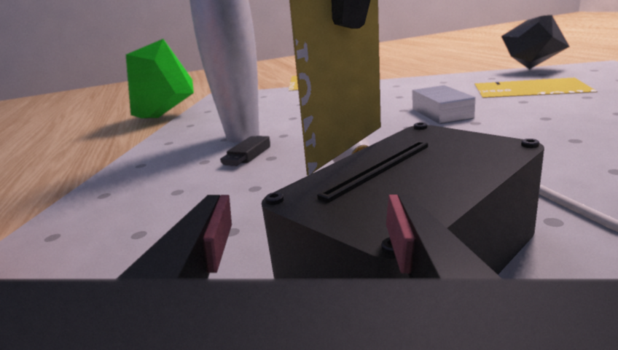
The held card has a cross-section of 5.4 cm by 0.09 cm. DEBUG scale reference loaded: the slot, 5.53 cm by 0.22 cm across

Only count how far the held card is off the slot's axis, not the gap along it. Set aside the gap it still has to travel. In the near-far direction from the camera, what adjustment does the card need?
Move it nearer the camera.
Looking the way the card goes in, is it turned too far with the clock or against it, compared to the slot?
Against it
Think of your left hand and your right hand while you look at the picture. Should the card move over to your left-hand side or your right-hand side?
It should move over to the right-hand side.
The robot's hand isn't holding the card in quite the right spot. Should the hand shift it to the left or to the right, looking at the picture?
It should shift it to the right.
